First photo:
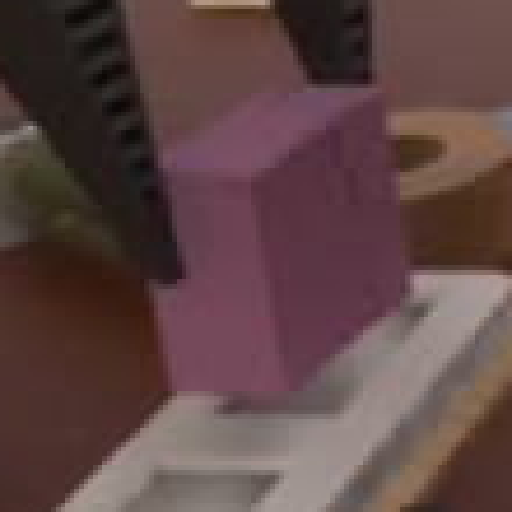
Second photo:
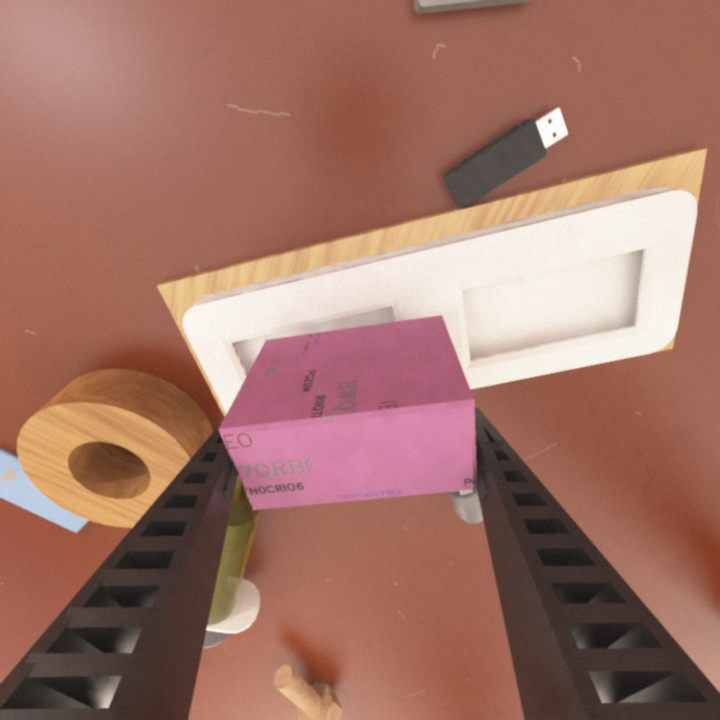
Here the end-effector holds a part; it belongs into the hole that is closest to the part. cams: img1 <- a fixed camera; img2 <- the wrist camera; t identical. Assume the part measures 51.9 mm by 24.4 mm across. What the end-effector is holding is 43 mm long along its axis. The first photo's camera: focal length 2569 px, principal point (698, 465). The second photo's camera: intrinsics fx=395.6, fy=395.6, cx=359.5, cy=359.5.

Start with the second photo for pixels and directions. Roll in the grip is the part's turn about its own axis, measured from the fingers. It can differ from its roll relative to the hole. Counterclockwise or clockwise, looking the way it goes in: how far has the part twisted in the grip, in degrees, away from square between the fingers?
counterclockwise, 10 degrees
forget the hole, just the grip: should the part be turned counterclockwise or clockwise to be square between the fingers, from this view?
clockwise
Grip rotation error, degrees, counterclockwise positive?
+10°
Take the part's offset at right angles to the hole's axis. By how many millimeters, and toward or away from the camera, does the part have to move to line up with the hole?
4.8 mm away from the camera.
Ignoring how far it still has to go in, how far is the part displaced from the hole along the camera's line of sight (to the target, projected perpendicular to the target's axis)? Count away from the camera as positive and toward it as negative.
-4.8 mm
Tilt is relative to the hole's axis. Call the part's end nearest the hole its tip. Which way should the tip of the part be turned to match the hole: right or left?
Left
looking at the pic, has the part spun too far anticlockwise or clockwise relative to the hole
clockwise
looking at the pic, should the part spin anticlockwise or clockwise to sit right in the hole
anticlockwise
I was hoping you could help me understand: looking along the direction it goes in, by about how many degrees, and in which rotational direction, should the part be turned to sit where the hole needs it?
4° counterclockwise
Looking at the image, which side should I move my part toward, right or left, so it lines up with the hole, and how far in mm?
Left, 12.0 mm
